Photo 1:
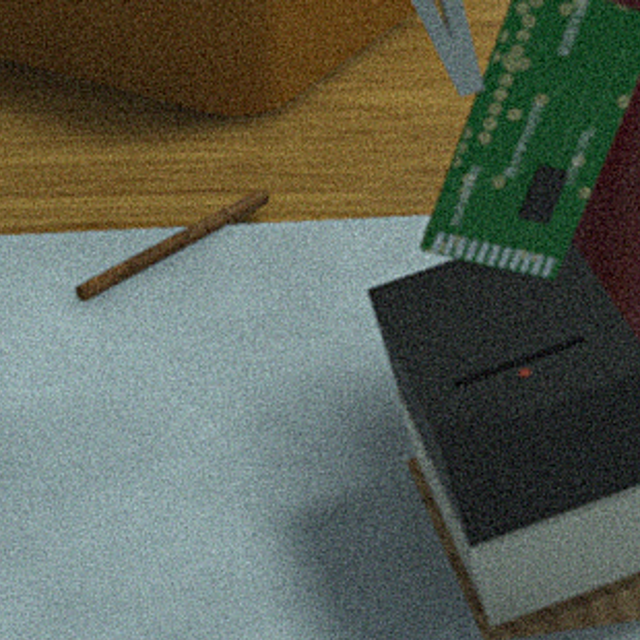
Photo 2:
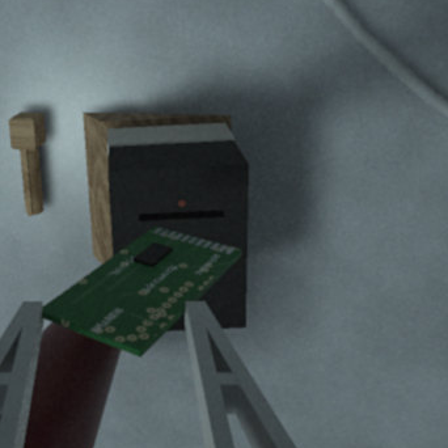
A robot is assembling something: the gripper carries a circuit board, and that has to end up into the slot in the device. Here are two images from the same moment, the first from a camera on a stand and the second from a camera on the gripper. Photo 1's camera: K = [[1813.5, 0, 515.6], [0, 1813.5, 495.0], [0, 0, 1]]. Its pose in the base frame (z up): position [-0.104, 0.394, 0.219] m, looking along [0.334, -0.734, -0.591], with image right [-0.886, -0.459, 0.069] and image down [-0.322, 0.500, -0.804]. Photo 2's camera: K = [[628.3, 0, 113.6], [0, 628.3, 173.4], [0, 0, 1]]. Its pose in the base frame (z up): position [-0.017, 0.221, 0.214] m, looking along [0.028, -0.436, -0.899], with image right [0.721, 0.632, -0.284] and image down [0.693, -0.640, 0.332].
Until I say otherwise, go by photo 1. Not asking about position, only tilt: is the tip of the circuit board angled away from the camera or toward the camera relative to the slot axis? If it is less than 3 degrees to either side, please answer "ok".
toward

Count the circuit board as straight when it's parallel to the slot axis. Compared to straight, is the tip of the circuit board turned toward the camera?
Yes

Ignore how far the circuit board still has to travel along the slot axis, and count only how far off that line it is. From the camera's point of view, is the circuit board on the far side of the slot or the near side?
The near side

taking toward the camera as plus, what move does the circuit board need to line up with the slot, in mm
-3.6 mm

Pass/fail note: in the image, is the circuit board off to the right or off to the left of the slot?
Off to the left

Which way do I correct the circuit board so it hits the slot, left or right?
right

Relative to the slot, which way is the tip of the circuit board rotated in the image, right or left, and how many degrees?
Left, 33 degrees

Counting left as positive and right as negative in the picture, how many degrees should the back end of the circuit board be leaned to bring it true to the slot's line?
33°

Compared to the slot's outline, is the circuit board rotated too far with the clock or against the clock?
with

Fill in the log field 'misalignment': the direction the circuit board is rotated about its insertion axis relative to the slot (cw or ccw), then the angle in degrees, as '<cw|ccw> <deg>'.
cw 3
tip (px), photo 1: x=487, y=263
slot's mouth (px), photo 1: x=518, y=362
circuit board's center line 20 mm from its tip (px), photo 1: x=529, y=157
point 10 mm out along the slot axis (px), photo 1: x=506, y=317
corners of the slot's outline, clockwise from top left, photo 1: x=450, y=382, x=582, y=335, x=586, y=342, x=453, y=389
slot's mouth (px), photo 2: x=182, y=215
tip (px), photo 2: x=197, y=240
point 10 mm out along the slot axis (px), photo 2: x=185, y=229
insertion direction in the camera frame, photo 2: [0.00, -0.33, 0.94]
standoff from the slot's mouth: 23.8 mm
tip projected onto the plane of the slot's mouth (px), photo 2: x=186, y=204
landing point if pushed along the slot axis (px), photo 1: x=516, y=375
